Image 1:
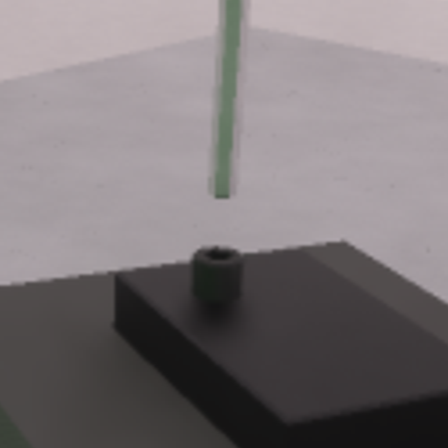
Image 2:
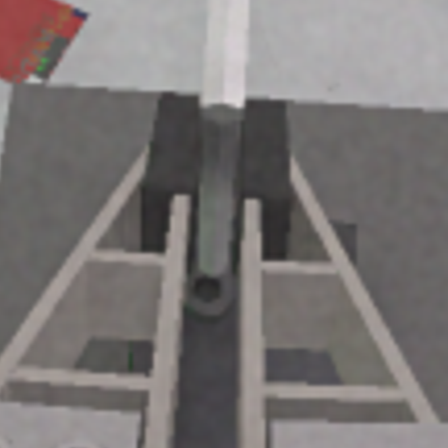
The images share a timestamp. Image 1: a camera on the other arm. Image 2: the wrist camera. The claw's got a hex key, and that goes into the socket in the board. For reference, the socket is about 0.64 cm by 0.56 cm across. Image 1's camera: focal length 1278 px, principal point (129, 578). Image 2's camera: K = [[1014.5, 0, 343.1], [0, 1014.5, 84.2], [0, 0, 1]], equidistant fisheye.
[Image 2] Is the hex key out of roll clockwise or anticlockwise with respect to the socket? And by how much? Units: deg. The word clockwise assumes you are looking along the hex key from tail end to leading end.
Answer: Can't tell exactly from this view: probably between 23° clockwise and 11° anticlockwise. A closer look or another angle would help.
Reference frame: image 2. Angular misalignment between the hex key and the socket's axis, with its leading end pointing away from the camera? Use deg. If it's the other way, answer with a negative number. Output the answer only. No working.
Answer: 0
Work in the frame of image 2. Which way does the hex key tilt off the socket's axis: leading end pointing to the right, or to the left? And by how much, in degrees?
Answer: 0°
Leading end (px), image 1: (222, 195)
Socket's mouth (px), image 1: (218, 254)
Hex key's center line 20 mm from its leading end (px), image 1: (228, 91)
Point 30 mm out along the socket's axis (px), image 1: (228, 103)
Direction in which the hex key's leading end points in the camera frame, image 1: [-0.03, 0.83, 0.55]
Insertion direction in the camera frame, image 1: [-0.02, 0.83, 0.55]
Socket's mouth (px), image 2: (207, 288)
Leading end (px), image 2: (213, 263)
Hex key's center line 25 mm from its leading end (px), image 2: (215, 219)
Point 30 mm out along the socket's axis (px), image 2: (209, 241)
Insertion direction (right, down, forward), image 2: [-0.13, 0.45, 0.88]
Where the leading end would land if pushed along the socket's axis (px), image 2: (212, 280)
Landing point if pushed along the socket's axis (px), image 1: (218, 251)
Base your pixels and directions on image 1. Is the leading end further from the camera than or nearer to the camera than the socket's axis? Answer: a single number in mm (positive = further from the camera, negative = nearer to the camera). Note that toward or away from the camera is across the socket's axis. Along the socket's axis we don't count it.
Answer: 2.0
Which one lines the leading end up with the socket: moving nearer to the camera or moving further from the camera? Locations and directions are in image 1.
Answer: Nearer
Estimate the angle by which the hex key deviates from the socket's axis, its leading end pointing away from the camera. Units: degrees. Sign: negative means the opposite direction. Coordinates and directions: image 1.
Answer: 0
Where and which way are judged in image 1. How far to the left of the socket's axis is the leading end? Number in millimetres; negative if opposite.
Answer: 0.1
